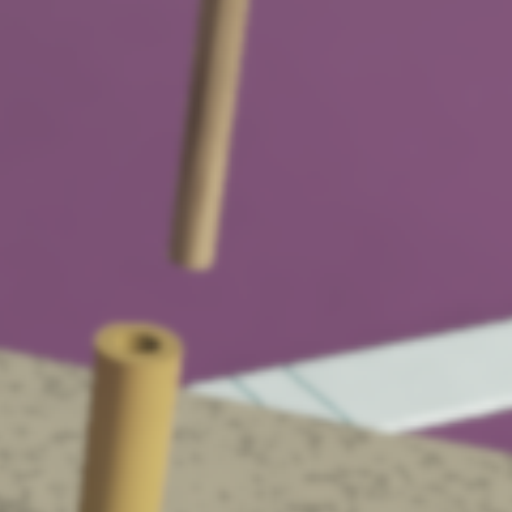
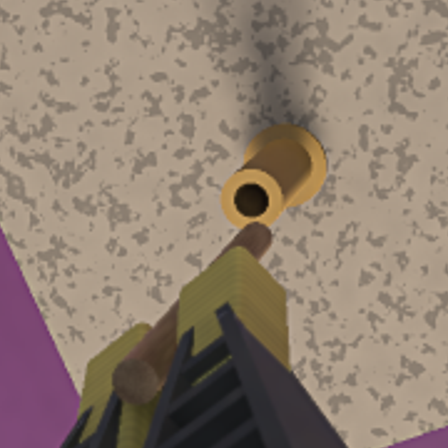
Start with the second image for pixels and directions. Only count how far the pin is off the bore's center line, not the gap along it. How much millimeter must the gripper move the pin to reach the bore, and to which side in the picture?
2.3 mm to the left
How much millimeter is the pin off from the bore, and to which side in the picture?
2.3 mm to the right
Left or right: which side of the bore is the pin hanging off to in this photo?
right
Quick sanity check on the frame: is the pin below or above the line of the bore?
Below
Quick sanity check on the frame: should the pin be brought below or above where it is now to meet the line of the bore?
Above
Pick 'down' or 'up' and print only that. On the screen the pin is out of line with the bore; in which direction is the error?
down
